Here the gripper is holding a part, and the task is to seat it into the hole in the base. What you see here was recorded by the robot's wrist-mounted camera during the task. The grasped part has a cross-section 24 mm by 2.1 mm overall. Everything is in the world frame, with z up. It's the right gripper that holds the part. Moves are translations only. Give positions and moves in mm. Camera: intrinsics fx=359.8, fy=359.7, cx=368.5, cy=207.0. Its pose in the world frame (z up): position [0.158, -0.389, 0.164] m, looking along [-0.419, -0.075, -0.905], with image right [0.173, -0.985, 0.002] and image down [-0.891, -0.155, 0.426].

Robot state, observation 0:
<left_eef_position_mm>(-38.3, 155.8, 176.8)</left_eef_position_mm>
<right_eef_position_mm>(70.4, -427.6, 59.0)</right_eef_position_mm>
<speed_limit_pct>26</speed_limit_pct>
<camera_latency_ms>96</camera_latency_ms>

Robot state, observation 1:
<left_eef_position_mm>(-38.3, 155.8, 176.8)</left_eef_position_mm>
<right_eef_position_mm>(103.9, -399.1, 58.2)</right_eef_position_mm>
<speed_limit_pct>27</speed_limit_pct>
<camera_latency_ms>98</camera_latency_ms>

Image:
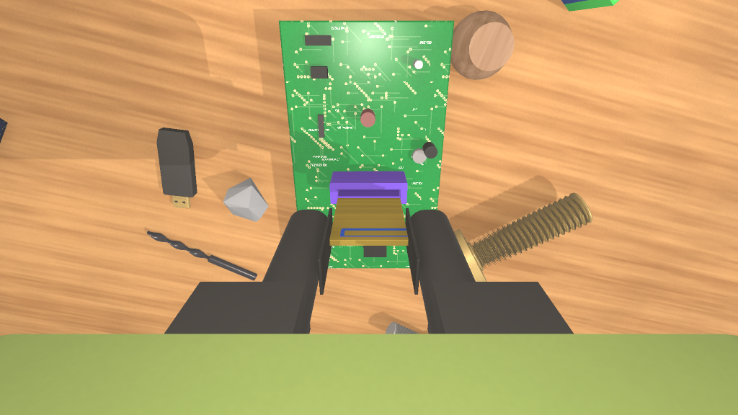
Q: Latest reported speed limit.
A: 27%

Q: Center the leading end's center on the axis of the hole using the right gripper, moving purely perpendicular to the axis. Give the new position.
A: (103.8, -399.0, 58.2)
